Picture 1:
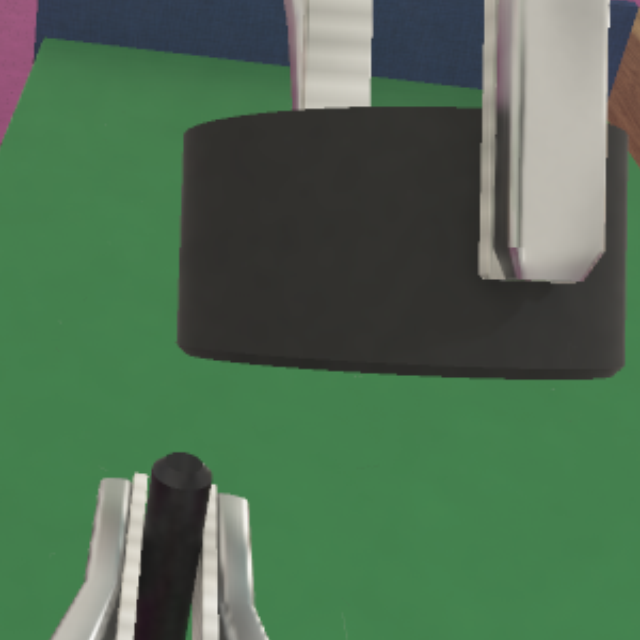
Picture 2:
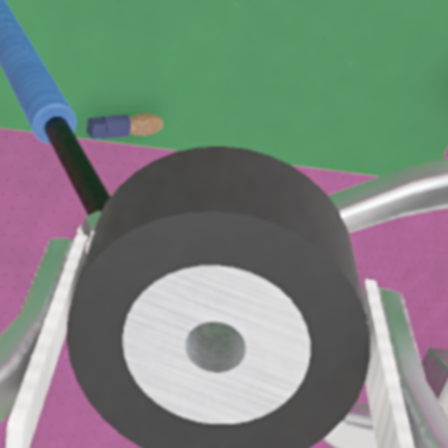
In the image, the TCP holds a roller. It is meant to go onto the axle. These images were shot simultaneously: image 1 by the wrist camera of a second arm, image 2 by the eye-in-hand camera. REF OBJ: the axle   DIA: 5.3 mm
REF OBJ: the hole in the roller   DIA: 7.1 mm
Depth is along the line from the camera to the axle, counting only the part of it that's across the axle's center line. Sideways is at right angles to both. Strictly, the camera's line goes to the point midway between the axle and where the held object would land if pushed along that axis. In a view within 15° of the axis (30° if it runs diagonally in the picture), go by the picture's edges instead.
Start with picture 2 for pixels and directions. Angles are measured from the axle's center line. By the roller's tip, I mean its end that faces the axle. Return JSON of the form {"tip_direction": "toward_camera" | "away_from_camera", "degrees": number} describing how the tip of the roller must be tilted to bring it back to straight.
{"tip_direction": "toward_camera", "degrees": 14}
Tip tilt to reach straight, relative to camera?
14° toward the camera.
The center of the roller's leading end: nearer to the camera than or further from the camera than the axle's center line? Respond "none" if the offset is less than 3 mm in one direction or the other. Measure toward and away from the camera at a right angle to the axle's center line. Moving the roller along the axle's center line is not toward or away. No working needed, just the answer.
nearer
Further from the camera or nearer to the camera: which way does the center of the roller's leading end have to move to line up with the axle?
further
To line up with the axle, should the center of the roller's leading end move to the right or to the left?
left
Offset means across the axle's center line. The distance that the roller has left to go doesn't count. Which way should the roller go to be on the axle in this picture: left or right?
left
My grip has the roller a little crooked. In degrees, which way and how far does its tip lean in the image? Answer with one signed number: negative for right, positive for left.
-20°
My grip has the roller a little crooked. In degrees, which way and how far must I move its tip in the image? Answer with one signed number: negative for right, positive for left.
20°
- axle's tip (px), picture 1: (183, 462)
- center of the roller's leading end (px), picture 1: (389, 362)
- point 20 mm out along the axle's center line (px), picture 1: (216, 251)
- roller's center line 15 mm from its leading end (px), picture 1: (393, 180)
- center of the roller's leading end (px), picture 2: (220, 263)
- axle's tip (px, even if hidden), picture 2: (154, 306)
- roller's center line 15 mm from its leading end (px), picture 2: (216, 329)
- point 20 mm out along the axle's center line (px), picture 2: (204, 396)
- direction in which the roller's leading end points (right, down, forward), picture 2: [0.12, -0.32, 0.94]
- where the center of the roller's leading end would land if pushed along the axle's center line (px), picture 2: (188, 217)
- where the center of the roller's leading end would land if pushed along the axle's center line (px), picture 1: (361, 487)
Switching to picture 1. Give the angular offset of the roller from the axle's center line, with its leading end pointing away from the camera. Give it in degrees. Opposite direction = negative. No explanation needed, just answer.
-23
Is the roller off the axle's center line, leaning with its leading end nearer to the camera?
yes
